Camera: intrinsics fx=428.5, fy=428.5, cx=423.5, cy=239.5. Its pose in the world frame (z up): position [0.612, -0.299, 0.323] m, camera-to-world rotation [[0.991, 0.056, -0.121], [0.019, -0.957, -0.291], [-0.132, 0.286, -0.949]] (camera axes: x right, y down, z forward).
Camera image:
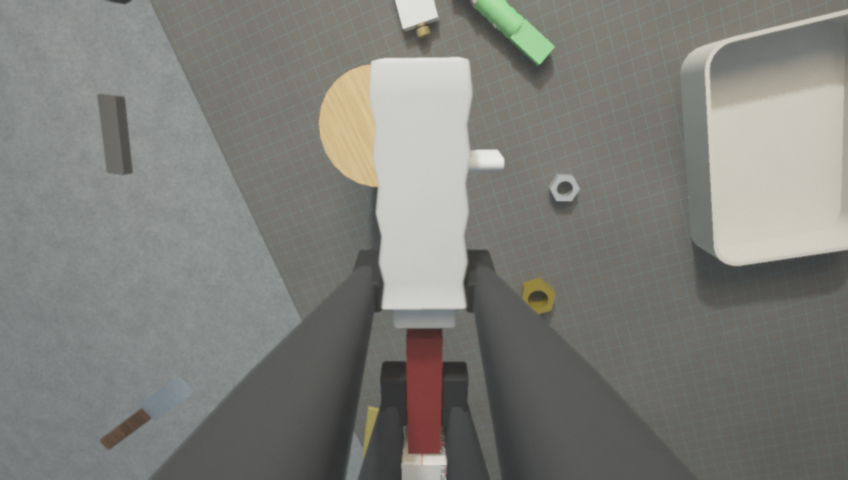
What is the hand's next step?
Shift the grasped part 2 mm away from the viewer. Then slide it straight on.
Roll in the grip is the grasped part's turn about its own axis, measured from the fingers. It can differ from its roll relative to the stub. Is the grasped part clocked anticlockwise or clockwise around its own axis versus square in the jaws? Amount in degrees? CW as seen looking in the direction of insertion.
0°
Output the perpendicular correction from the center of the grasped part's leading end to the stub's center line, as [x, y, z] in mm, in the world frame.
[-0.3, 0.3, -2.2]
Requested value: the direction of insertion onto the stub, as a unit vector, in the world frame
[0.00, -0.99, -0.13]
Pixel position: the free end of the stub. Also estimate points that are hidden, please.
(424, 318)
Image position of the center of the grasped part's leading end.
(424, 307)
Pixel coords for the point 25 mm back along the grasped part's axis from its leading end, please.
(423, 227)
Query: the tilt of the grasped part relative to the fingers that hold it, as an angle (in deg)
90°
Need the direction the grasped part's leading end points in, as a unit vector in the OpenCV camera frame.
[0.01, 0.91, 0.41]
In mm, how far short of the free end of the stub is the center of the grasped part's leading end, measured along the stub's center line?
5 mm
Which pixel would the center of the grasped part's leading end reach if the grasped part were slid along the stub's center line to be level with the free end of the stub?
(424, 323)
